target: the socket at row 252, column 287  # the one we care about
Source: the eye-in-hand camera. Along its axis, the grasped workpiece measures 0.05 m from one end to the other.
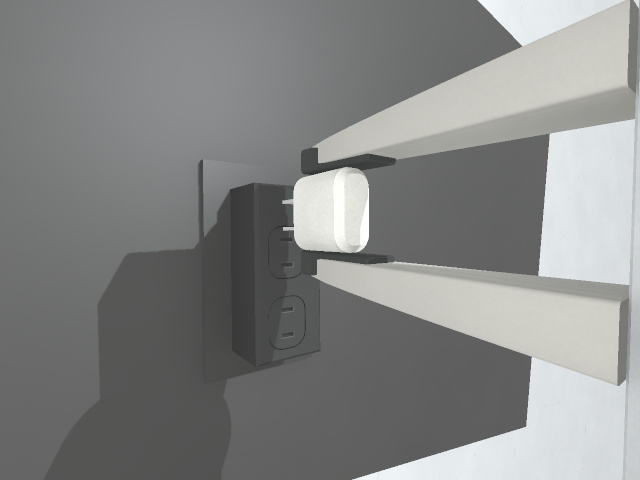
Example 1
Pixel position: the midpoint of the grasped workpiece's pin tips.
x=288, y=215
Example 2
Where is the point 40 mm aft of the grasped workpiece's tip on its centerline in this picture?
x=339, y=211
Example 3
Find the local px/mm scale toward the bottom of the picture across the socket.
2.0
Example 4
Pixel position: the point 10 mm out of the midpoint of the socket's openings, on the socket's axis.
x=297, y=253
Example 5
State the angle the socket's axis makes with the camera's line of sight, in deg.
30°
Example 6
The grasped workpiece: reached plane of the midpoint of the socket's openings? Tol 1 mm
No
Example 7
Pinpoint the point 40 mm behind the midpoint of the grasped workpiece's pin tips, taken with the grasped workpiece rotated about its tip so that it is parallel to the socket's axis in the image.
x=339, y=211
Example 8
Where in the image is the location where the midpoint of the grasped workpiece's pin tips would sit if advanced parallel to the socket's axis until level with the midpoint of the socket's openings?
x=283, y=216
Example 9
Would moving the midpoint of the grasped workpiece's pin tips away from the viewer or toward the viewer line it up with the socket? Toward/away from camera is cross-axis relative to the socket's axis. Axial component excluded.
Away
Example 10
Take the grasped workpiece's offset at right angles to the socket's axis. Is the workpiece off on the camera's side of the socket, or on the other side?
the camera's side
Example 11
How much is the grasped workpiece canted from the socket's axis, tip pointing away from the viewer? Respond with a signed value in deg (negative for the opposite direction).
0
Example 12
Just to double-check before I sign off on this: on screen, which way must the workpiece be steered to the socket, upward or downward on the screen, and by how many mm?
Downward, 18.0 mm
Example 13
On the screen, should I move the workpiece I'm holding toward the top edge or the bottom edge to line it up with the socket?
bottom
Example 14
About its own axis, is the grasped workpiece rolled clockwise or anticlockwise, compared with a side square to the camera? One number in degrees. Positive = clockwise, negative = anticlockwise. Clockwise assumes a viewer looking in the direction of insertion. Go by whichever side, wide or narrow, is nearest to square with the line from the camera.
6
